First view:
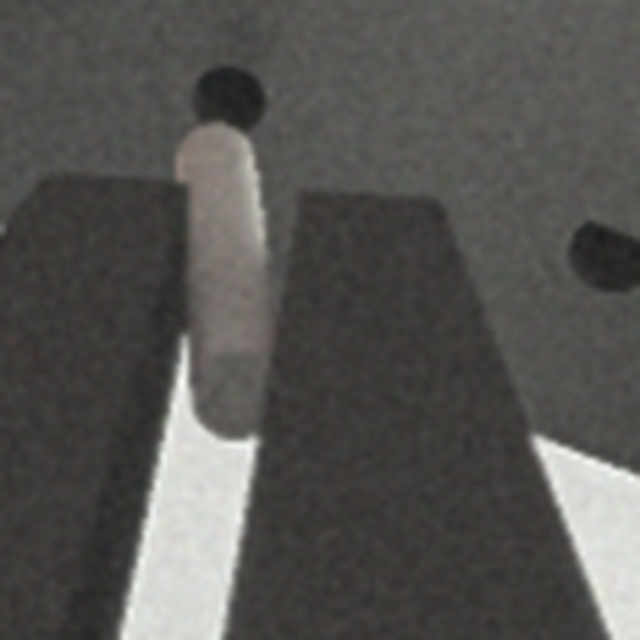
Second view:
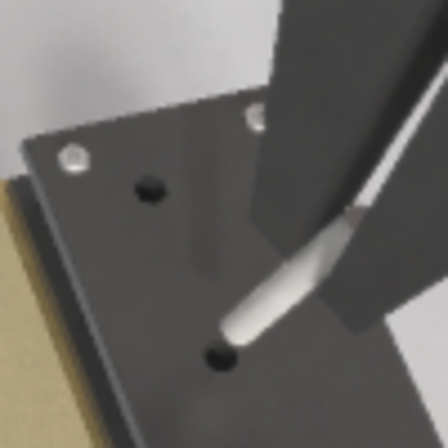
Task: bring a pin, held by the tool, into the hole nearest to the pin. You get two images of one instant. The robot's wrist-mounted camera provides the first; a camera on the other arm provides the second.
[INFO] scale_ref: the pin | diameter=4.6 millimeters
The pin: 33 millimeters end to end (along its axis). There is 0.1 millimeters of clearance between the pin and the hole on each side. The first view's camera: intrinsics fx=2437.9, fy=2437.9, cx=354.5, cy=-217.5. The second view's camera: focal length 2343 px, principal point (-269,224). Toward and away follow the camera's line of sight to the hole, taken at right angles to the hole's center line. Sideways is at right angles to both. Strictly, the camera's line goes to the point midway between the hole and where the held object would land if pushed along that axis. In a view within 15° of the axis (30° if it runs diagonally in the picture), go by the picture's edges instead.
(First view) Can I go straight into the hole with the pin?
No. Tilt the pin's tail end 6 degrees to the left and 10 degrees away from the viewer, pivoting on its tip. Then push it straight in.
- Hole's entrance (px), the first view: (229,100)
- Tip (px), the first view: (215,160)
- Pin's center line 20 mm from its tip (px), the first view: (227,287)
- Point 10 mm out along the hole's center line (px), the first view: (210,175)
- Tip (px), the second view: (237,329)
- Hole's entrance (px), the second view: (220,355)
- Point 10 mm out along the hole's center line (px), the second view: (239,323)
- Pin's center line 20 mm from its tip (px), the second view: (309,266)
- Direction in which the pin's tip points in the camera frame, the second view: [-0.27, 0.43, 0.86]
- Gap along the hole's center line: 8.3 mm
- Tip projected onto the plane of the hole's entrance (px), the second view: (221,355)
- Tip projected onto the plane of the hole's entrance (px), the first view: (229,99)
